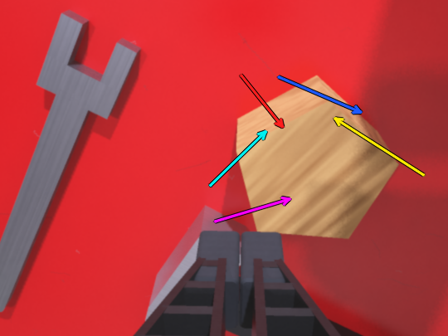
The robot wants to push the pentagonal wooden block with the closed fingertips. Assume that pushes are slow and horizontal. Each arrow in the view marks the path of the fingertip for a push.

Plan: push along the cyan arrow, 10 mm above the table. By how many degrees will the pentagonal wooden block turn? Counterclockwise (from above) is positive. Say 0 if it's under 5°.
-25
